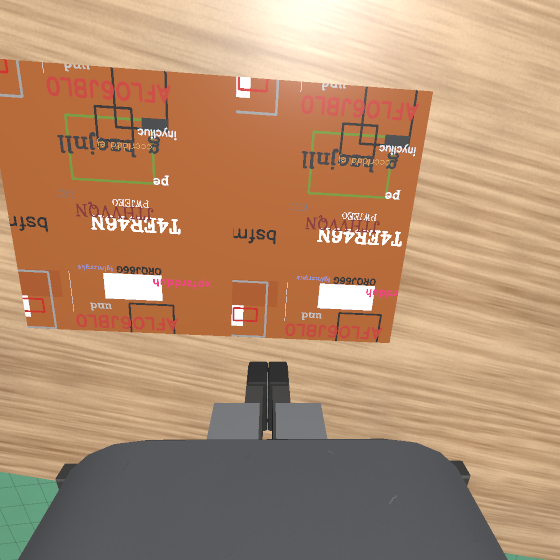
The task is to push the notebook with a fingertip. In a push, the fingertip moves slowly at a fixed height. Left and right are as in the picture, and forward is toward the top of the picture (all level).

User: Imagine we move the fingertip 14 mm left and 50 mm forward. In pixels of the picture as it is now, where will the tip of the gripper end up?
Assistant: (232, 278)

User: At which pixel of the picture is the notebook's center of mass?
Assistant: (215, 217)

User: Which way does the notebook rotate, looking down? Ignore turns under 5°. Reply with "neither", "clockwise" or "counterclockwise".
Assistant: neither

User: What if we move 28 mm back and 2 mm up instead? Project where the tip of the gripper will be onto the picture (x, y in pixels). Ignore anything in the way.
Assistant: (268, 438)
